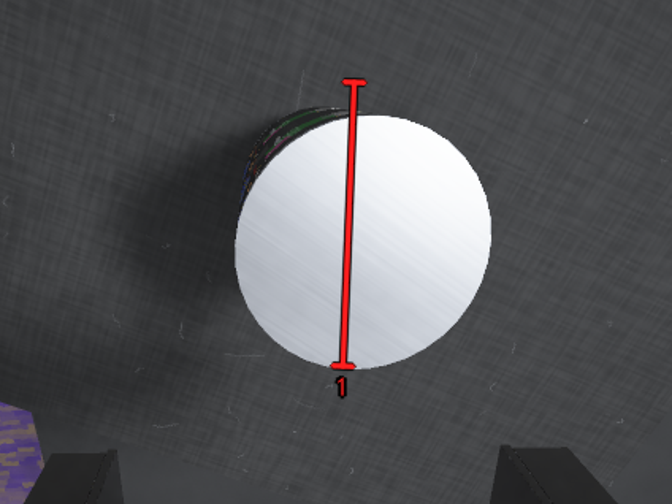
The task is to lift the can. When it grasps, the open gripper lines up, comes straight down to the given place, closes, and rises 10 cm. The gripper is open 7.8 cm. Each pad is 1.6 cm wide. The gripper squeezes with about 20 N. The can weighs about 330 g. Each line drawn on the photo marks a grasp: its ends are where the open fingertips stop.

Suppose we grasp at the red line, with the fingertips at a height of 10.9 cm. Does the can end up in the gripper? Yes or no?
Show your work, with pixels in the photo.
Open fingertips: [354, 82] and [342, 366]
Way in: clear.
The fingers overlap it by 1.3 cm from their tips.
Width at the pads: 6.5 cm
Once gripped, the pads press on it head-on.
Weight: about 330 g
Center of mass: [333, 211], 0.2 cm horizontally from the middle of where it's gripped
The pads can hold that.
Answer: Yes
